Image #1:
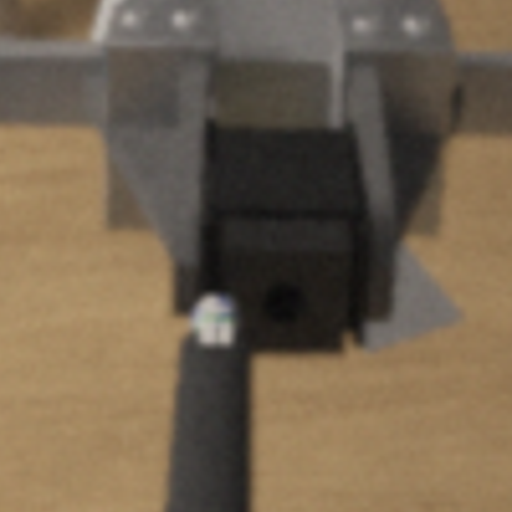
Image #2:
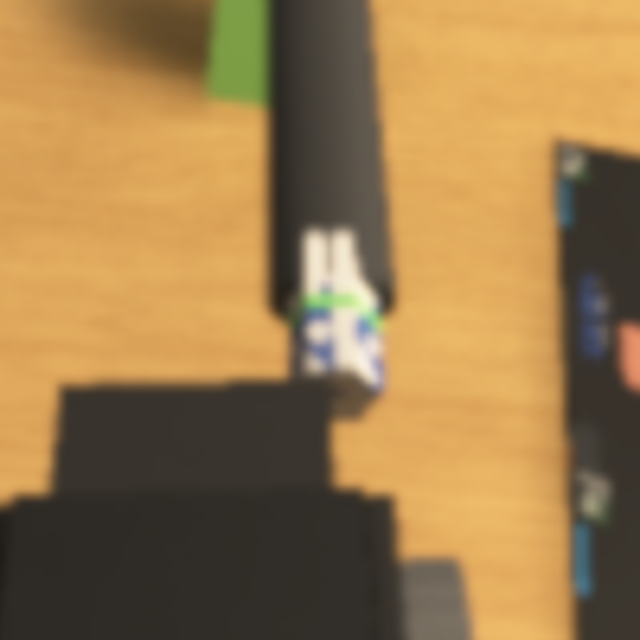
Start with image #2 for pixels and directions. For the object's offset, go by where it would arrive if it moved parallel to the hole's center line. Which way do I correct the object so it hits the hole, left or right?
left
